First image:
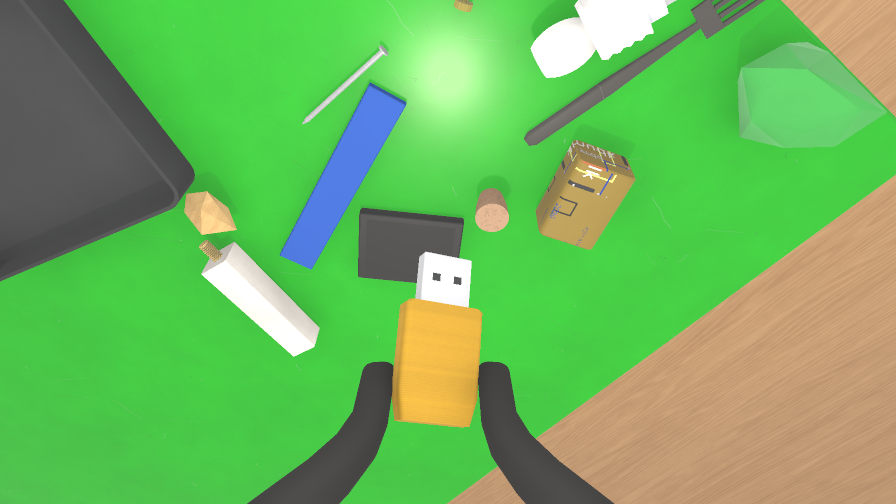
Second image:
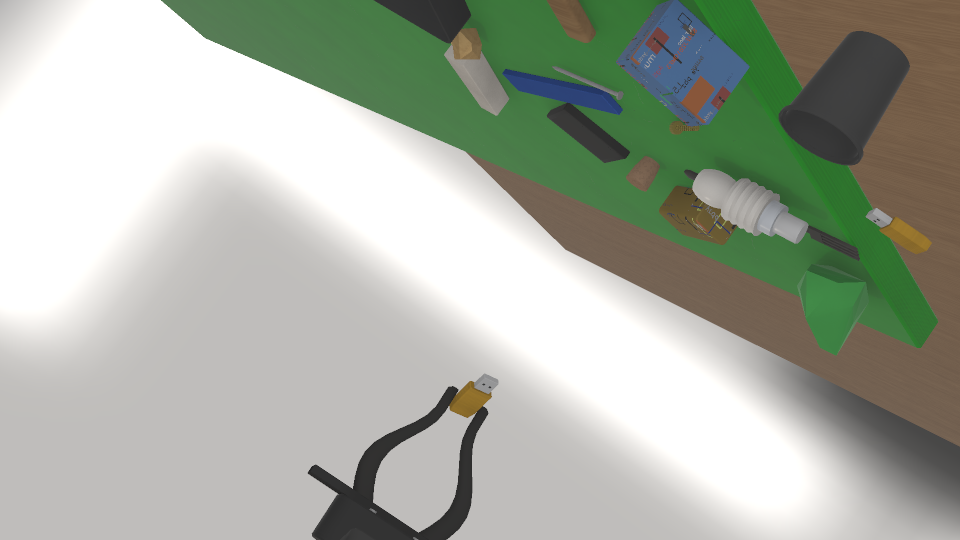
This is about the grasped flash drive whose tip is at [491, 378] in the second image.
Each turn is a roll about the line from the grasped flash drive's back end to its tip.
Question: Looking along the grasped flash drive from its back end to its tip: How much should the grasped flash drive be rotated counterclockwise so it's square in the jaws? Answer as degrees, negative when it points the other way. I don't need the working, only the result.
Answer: +21.5
